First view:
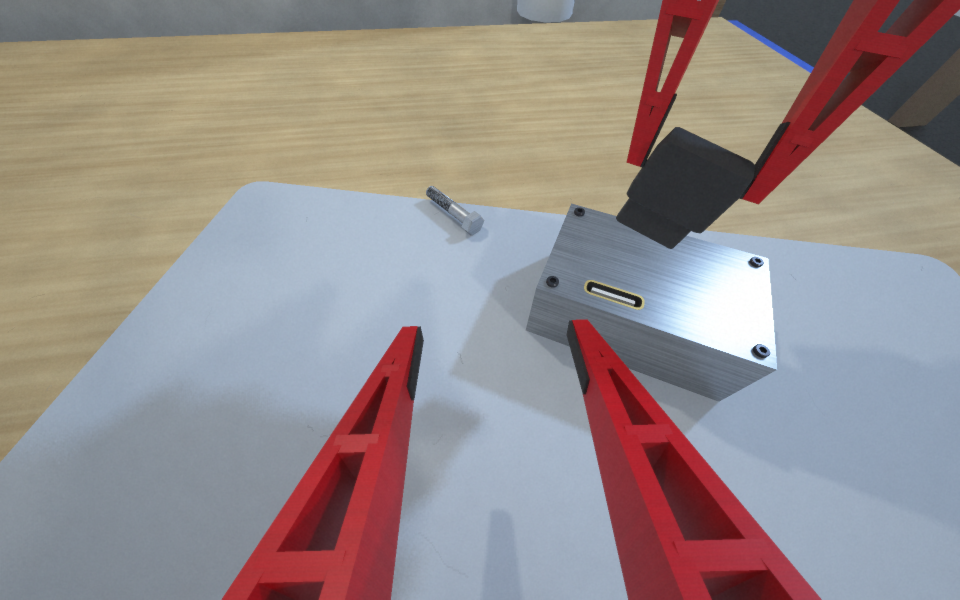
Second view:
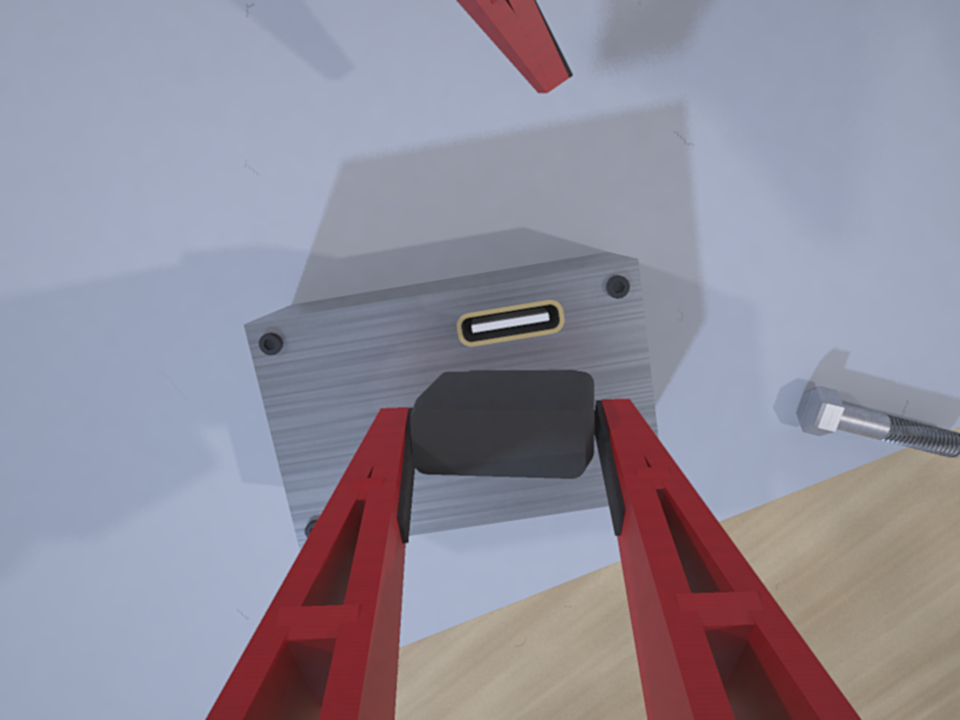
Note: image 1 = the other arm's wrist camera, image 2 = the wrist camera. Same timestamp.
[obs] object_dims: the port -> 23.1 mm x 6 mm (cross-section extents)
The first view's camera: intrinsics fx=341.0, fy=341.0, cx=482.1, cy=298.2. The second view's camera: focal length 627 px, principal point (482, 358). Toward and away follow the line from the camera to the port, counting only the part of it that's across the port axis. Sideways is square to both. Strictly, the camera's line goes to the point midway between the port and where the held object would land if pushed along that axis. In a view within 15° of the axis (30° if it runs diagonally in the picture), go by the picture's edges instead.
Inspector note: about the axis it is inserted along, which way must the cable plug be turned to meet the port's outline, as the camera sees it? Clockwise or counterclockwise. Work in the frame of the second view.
counterclockwise
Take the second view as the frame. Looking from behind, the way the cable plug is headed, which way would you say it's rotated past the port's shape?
Clockwise.
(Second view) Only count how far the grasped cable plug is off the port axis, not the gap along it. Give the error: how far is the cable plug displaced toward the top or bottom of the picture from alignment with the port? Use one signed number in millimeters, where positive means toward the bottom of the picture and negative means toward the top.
+6.7 mm
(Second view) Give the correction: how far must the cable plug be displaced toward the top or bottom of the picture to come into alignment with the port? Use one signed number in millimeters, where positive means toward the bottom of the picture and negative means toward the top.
-6.7 mm
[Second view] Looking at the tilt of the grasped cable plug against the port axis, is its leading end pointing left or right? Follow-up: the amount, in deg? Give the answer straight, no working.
10° right
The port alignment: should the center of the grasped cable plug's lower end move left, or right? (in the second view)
Left
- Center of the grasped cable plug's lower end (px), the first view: (645, 230)
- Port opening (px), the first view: (613, 294)
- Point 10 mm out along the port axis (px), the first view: (622, 279)
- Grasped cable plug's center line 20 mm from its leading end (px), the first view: (682, 187)
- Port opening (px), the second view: (510, 323)
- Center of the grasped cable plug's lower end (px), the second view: (522, 383)
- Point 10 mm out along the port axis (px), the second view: (512, 330)
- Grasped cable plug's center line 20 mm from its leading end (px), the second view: (508, 415)
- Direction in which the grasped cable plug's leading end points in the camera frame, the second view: [0.17, -0.22, 0.96]
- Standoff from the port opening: 30.2 mm
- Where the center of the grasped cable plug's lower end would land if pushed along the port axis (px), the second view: (515, 351)
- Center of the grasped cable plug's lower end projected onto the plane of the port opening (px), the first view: (616, 282)
